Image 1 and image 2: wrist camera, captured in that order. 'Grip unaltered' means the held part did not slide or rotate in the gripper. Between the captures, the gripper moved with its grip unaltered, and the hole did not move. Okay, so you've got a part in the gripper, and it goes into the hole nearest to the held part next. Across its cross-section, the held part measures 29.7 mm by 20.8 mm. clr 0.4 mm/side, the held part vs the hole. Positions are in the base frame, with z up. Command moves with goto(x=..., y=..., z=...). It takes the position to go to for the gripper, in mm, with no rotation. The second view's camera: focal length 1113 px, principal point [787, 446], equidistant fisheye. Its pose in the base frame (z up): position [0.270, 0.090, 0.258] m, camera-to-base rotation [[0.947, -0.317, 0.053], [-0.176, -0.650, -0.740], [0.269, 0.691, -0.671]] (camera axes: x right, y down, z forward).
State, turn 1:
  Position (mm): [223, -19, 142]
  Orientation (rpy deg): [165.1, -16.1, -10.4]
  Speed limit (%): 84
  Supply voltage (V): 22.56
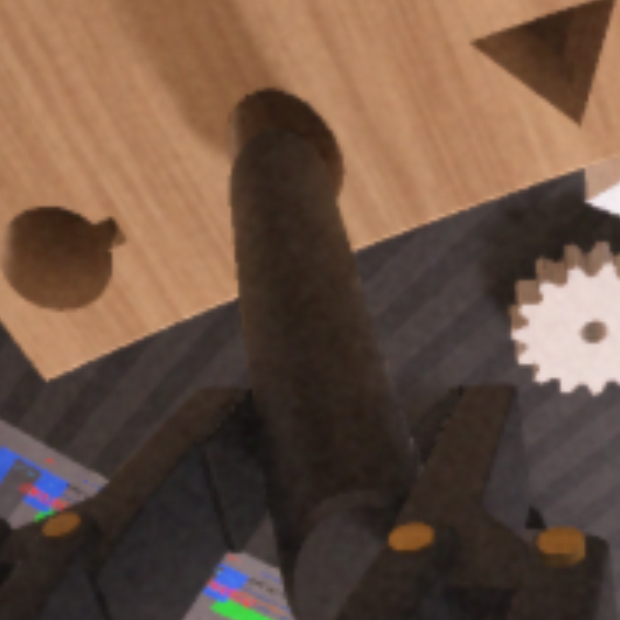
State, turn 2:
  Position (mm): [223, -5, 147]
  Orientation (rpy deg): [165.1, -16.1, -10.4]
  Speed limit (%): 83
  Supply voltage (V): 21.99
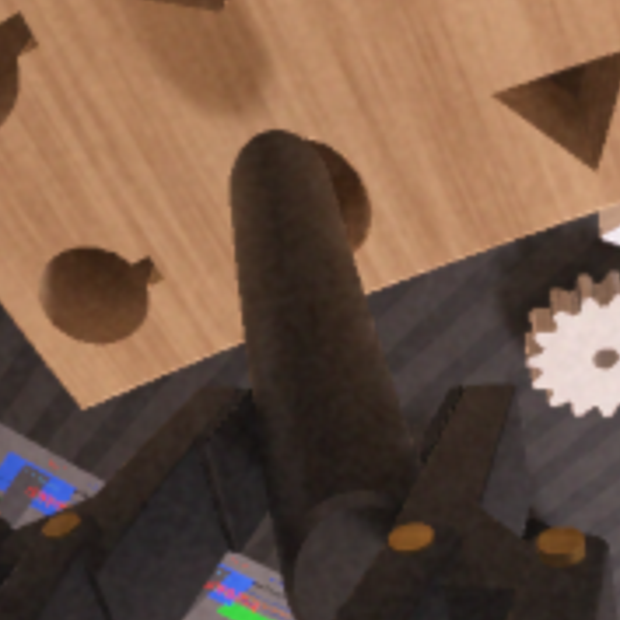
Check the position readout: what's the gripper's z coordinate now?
147

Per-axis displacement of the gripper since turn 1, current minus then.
[0, 14, 5]

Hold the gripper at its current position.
goto(x=223, y=-5, z=147)
